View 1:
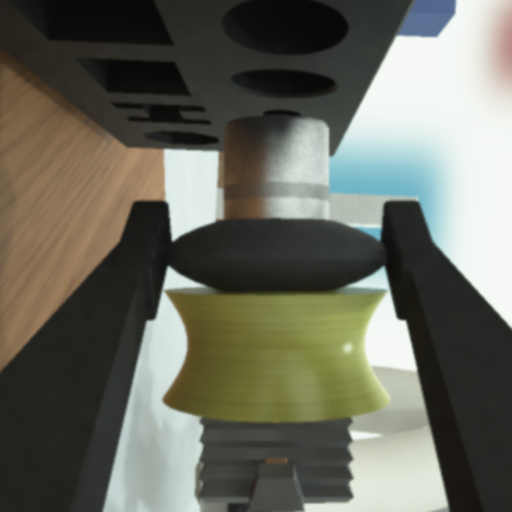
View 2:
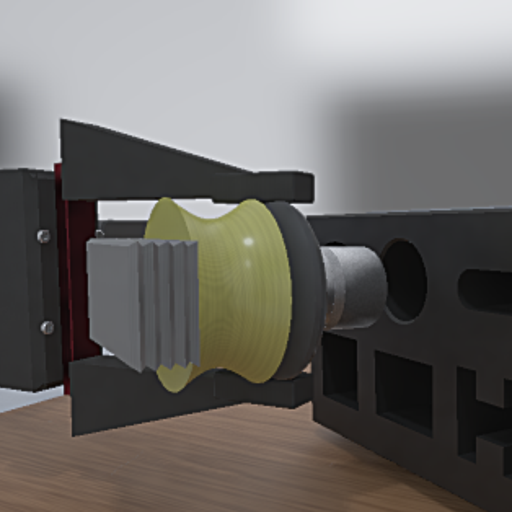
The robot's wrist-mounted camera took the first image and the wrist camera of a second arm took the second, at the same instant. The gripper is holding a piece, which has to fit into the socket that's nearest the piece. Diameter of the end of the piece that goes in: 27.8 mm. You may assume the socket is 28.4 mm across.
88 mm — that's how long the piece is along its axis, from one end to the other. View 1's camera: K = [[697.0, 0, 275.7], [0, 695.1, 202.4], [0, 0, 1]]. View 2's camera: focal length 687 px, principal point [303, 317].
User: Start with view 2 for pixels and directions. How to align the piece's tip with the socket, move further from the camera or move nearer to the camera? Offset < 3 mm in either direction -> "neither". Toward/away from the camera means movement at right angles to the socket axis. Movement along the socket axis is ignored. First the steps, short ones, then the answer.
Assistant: View 2: tip at [365, 287], socket at [400, 281]
View 1: tip at [276, 125], socket at [283, 84]
Let g be the gap along the axis, d the offset away from view 2's camera, and s the offset downward in view 2
s ≈ 0.8 mm
In view 2 it looks 12.1 mm out along the axis: 0.82 g + 0.57 d = 12.1
In view 1 it looks 10.7 mm out along the axis: 0.97 g - 0.25 d + 0.03 s = 10.7
Solving: g = 12.0 mm, d = 3.9 mm
Answer: nearer
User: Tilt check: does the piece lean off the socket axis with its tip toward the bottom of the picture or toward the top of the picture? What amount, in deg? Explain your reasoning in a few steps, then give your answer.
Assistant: Tip at [365, 287]
50 mm back along its center line: [230, 292]
If it were straight, that would be at [230, 299]
The difference has a component of 6.9 px toward the top of the picture
At about 3.19 px/mm, that's 6.9 / 3.19 = 2.2 mm
Its tail end leans asin(2.2 / 50) = 3° that way, so its tip points toward the bottom of the picture
Answer: down, 3 degrees
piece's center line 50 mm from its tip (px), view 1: [276, 315]
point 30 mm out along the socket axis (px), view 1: [278, 194]
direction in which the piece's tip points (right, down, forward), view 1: [0.00, -1.00, 0.08]
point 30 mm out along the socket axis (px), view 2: [325, 288]
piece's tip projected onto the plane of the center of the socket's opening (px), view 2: [394, 284]
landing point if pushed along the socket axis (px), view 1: [278, 80]
